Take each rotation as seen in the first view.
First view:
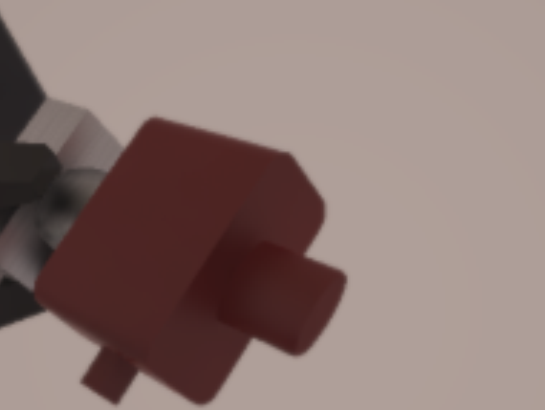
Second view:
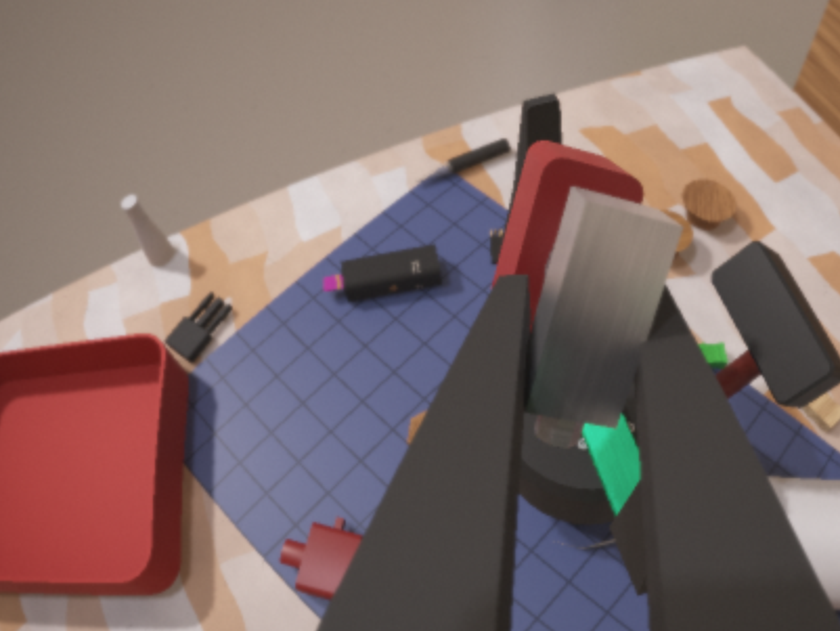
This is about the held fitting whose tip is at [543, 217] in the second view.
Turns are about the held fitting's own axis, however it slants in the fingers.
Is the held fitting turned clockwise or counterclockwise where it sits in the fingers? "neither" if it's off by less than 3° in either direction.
counterclockwise
